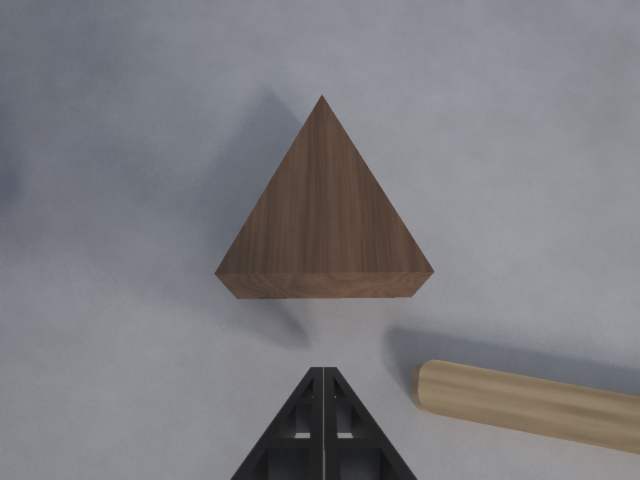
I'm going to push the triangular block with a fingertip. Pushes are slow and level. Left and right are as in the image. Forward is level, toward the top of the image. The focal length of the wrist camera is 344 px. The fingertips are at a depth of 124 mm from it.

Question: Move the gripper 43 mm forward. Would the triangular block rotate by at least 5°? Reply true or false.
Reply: false
